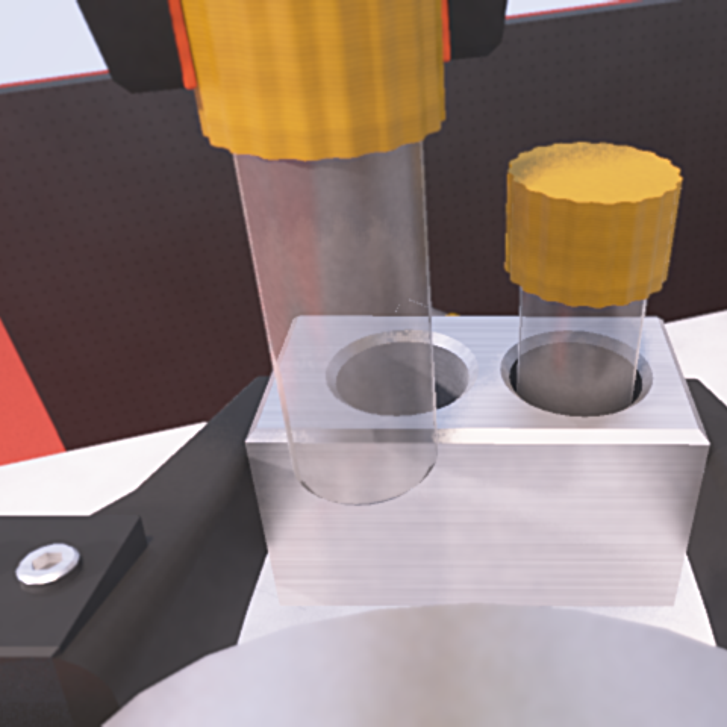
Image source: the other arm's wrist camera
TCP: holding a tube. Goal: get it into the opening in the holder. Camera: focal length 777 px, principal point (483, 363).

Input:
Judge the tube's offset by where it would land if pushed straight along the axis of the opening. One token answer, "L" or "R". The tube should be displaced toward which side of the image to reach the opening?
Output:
R

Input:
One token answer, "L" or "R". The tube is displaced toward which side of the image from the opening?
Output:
L

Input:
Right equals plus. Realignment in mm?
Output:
5 mm

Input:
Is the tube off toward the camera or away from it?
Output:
toward
